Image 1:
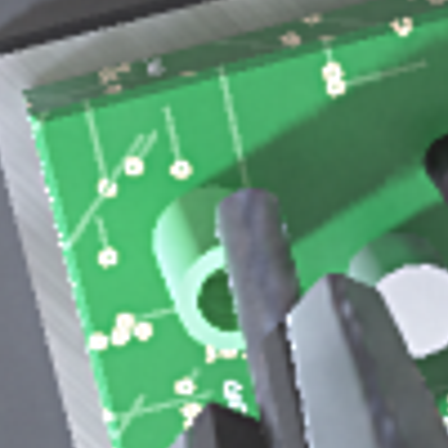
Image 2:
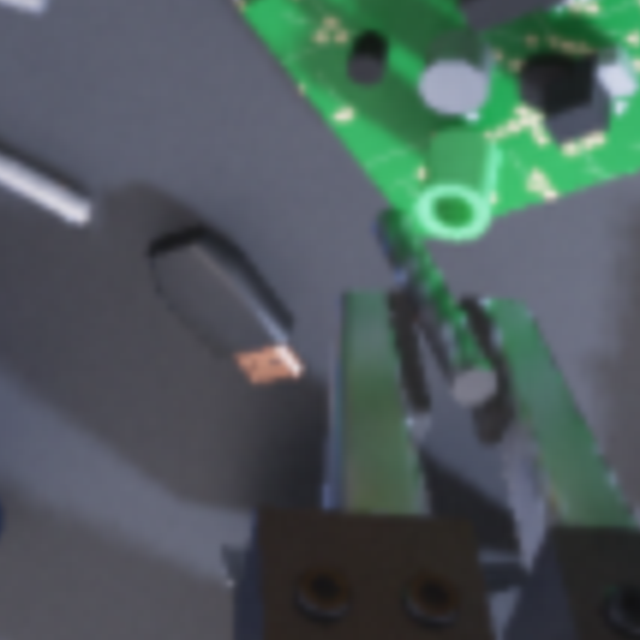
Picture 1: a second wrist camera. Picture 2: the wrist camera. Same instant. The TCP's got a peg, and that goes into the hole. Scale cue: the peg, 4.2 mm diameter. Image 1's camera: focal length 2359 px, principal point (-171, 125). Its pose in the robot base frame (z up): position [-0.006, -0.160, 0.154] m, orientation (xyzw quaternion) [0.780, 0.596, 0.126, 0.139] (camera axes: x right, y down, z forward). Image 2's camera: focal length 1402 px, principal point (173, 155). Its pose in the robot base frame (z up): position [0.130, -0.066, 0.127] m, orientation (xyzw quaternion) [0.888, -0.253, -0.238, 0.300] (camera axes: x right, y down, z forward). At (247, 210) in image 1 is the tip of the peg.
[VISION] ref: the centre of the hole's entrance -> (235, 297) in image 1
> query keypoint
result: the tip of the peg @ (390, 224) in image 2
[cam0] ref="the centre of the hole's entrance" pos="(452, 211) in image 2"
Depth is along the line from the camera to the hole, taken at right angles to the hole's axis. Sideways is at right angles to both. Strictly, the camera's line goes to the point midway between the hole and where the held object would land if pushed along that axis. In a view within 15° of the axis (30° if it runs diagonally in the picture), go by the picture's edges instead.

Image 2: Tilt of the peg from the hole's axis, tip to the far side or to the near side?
Far side
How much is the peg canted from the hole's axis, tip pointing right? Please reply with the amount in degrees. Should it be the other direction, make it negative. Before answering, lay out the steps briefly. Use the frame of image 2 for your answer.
Tip at (390, 224)
20 mm back along its center line: (449, 337)
If it were straight, that would be at (357, 366)
The difference has a component of 84.4 px right
At about 10.62 px/mm, that's 84.4 / 10.62 = 7.9 mm
Its rear end leans asin(7.9 / 20) = 23° that way, so its tip points left
So: -23
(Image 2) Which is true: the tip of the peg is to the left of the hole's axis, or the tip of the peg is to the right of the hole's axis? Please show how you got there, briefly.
Tip at (390, 224), hole at (452, 211)
Gap along the axis ≈ 1.1 mm
Pushed straight in, it lands at (392, 217)
Its miss has a component of 57.8 px left
Scale that way ≈ 9.55 px/mm
Offset = 57.8 / 9.55 = 6.1 mm
So: Left
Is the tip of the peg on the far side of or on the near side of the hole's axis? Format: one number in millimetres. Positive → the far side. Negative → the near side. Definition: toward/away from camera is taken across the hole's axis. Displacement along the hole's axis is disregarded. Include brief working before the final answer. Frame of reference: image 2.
Image 2: tip at (390, 224), hole at (452, 211)
Image 1: tip at (247, 210), hole at (235, 297)
Let g be the gap along the axis, d the offset away from image 2's camera, and s the offset to the right in image 2
s ≈ -6.1 mm
In image 2 it looks 2.5 mm out along the axis: 0.69 g + 0.72 d + 0.02 s = 2.5
In image 1 it looks -4.8 mm out along the axis: 0.47 g - 0.67 d + 0.57 s = -4.8
Solving: g = 1.0 mm, d = 2.7 mm
So: 2.7
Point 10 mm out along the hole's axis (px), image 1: (267, 370)
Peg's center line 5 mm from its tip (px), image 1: (262, 272)
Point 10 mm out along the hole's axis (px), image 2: (439, 279)
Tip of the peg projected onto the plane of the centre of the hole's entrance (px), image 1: (244, 203)
